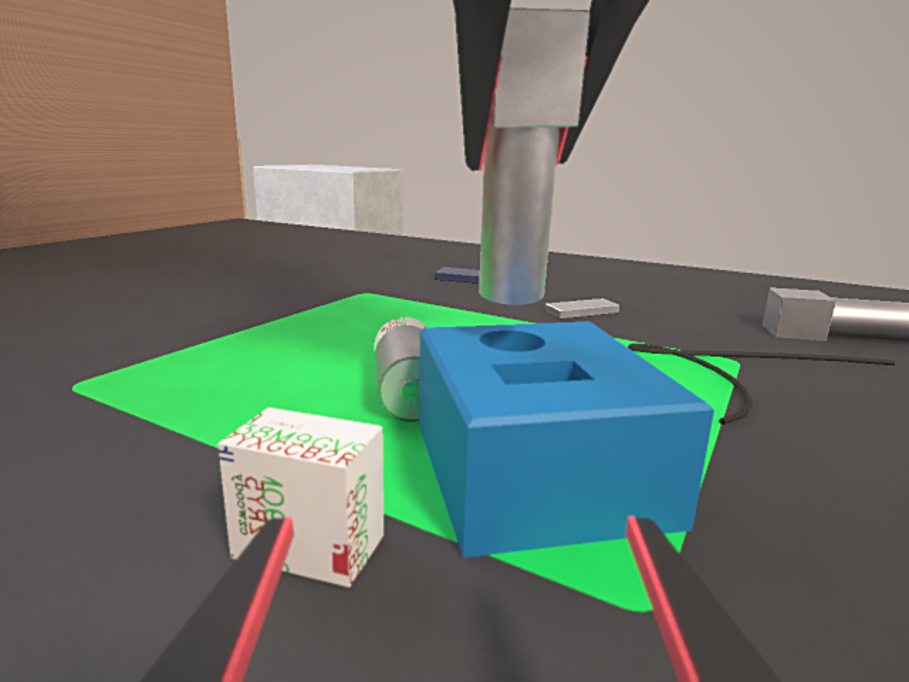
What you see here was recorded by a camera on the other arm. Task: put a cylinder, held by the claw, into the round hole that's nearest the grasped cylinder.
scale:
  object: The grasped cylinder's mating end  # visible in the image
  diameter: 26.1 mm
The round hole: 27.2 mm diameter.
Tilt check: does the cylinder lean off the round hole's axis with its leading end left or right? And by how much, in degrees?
0 deg
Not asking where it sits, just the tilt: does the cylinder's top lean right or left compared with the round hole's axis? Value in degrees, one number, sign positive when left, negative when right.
0
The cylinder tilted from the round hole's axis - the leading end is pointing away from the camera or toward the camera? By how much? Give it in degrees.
away, 8 deg
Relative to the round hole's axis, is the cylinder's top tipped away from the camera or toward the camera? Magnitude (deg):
toward, 8 deg
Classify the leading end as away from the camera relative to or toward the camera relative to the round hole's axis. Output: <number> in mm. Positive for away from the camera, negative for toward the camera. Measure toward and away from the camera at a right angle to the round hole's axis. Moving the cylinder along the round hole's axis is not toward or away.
0.4
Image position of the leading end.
[511, 291]
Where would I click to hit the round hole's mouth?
[512, 340]
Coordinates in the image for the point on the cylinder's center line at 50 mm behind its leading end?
[519, 163]
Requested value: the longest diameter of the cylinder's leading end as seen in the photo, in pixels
65 px
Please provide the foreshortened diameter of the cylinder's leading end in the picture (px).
24 px
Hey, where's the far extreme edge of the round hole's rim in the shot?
[512, 330]
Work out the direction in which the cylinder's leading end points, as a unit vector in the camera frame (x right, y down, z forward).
[-0.02, 0.89, 0.45]
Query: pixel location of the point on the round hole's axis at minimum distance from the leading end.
[515, 292]
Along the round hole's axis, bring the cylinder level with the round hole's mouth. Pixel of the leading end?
[508, 339]
